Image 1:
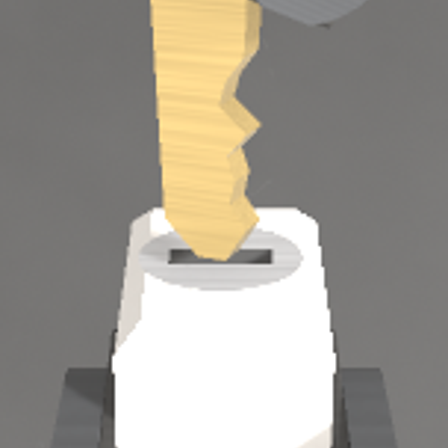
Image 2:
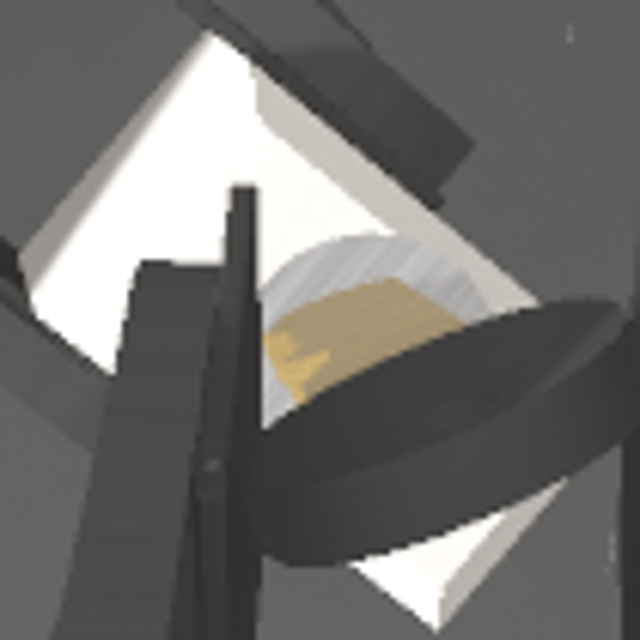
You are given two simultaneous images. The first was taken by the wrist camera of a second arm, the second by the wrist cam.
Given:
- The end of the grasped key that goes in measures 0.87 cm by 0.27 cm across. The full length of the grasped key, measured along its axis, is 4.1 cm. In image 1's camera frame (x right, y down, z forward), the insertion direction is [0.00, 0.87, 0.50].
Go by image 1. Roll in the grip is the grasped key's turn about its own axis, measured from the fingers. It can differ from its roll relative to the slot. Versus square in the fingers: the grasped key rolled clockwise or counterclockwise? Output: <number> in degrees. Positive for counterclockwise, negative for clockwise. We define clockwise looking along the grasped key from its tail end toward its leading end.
24

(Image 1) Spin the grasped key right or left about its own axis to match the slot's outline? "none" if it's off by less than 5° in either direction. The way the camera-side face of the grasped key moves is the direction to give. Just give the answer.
Right

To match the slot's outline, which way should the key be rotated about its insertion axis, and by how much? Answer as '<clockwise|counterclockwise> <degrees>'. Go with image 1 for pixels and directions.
counterclockwise 26

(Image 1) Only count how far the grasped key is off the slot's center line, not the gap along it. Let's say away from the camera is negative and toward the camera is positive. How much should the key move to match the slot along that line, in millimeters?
-4.0 mm

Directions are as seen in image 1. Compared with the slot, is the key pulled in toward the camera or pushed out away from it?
Pulled in

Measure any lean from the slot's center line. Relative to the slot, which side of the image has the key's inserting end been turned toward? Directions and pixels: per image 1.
Right

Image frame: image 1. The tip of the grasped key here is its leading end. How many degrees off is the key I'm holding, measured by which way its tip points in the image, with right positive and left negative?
2°
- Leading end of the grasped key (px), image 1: [218, 252]
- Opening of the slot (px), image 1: [220, 256]
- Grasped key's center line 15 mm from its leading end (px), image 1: [211, 80]
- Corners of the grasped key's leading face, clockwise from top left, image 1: [198, 256], [212, 244], [239, 249], [225, 260]
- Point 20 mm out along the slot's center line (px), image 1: [220, 31]
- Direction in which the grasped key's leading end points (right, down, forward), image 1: [0.04, 0.87, 0.49]
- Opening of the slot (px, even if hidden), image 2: [368, 366]
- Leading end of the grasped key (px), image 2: [319, 326]
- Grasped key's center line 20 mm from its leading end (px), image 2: [391, 385]
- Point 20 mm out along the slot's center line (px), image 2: [430, 441]
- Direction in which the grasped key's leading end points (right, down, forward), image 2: [-0.21, -0.18, 0.96]
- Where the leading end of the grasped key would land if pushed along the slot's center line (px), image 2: [314, 319]
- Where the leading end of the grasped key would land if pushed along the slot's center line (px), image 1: [219, 274]

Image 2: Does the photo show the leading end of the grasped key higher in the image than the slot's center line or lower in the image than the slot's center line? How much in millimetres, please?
2.7 mm higher

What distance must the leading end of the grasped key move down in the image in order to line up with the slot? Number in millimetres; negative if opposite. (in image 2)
2.7
